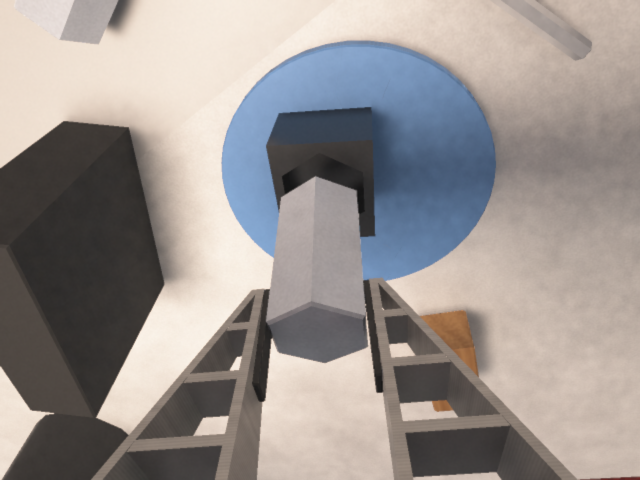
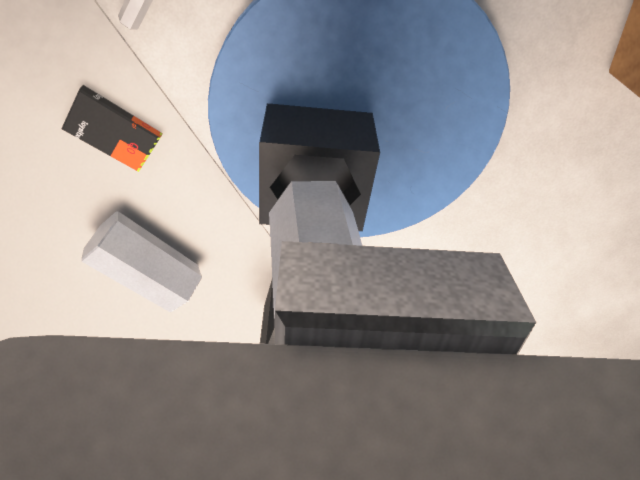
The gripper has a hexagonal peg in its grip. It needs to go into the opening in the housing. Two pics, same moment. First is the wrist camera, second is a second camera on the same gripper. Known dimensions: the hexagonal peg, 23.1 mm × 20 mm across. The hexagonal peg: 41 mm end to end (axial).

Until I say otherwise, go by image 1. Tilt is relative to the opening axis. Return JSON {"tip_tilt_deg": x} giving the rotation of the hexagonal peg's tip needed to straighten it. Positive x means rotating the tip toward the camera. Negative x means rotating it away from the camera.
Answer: {"tip_tilt_deg": -6}
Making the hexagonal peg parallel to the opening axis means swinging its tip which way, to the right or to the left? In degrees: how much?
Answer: right, 5°
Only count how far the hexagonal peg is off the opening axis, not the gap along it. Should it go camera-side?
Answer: No.
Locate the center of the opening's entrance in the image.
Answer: (324, 194)
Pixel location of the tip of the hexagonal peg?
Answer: (321, 209)
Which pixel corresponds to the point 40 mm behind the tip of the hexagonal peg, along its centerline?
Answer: (318, 334)
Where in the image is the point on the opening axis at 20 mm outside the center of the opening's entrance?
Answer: (318, 236)
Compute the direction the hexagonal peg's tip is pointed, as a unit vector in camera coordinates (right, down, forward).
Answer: [0.01, -0.71, 0.71]
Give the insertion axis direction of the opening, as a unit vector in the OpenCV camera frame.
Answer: [0.08, -0.62, 0.78]
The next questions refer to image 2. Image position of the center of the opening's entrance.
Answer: (315, 190)
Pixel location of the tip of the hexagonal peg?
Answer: (311, 210)
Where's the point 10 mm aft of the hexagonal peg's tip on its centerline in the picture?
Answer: (315, 234)
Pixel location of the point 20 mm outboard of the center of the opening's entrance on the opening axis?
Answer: (315, 237)
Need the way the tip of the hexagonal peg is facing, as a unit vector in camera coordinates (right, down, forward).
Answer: [-0.12, -0.65, 0.75]
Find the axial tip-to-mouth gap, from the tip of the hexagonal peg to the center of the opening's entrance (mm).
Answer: 9.2 mm
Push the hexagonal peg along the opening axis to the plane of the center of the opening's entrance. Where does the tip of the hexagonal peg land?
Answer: (311, 190)
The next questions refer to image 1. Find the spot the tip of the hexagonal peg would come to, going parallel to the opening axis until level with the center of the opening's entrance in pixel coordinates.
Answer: (323, 190)
